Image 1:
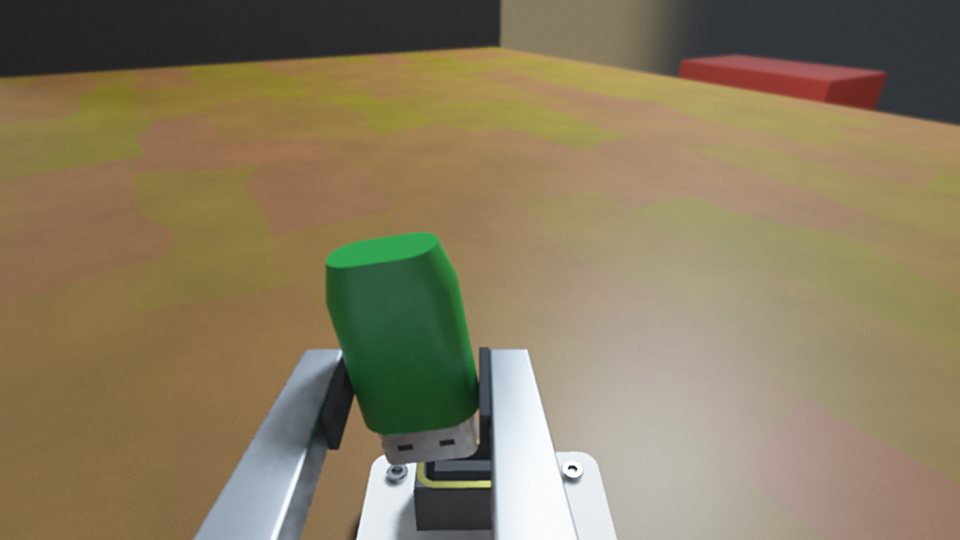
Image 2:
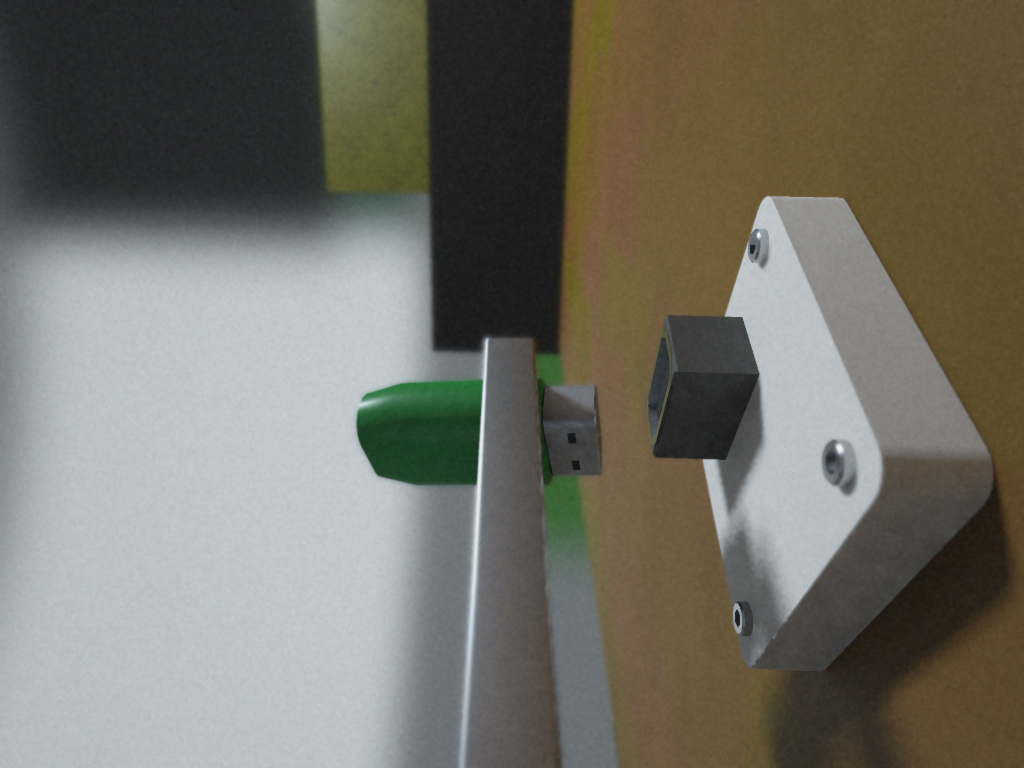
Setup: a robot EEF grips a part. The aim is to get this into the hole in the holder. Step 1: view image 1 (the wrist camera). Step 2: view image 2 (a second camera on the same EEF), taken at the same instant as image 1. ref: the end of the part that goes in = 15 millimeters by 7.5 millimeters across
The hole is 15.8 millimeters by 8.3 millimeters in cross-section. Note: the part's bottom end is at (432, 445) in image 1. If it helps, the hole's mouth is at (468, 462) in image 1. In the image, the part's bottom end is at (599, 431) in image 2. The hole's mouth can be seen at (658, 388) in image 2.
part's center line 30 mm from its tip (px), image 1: (391, 283)
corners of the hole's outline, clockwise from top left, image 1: (425, 444), (511, 444), (514, 481), (422, 482)
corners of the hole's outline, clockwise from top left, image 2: (664, 329), (671, 371), (653, 444), (647, 402)
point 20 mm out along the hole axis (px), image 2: (521, 384)
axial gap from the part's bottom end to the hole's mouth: 8.3 mm
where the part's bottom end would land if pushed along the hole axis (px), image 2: (655, 433)
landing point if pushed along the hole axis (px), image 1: (435, 480)
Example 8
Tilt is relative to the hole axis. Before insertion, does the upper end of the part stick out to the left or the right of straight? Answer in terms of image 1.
left
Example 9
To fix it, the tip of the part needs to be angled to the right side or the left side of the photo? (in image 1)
It needs to be angled to the left side.
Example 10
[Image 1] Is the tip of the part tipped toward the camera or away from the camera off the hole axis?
toward
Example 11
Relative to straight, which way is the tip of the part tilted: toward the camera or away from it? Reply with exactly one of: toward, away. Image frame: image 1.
toward
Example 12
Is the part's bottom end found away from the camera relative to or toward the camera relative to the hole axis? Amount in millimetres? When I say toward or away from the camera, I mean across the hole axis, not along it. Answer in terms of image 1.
toward, 3.4 mm
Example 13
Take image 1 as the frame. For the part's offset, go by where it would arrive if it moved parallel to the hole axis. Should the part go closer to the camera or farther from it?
Farther
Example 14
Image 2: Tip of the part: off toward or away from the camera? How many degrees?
Toward, 9°
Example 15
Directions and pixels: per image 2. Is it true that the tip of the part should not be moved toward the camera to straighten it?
Yes
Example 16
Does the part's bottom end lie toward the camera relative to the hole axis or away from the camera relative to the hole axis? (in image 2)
away
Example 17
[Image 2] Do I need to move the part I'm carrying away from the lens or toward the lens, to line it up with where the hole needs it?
I need to move it toward the lens.
